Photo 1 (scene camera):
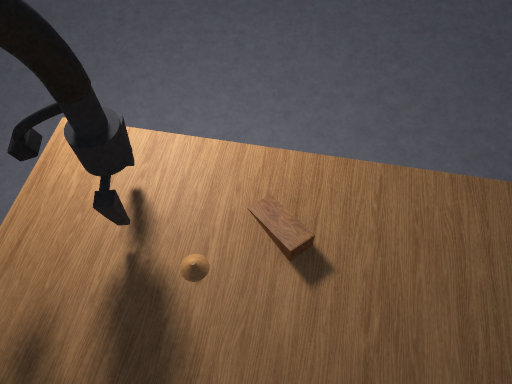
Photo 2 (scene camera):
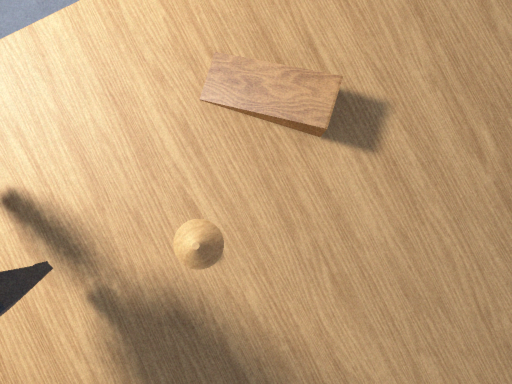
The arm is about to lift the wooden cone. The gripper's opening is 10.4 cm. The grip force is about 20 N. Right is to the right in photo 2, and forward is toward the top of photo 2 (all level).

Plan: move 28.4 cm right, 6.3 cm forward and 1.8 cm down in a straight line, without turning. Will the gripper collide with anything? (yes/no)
yes
